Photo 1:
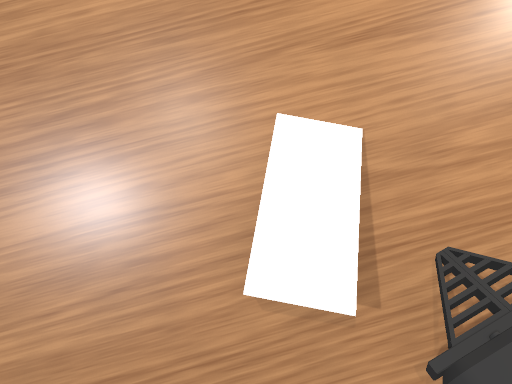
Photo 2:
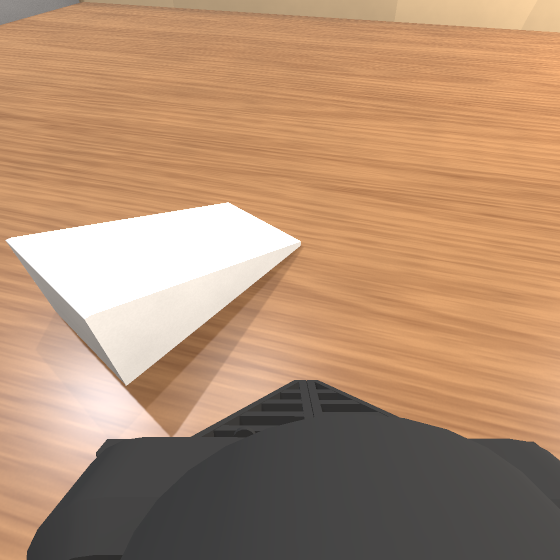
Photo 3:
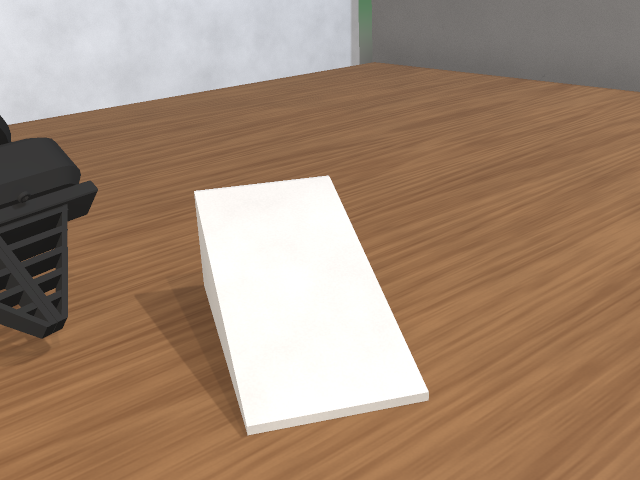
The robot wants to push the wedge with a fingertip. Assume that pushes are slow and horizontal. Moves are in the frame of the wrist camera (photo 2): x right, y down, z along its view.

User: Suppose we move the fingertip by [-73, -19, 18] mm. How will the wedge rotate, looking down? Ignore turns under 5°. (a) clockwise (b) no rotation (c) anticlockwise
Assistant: a
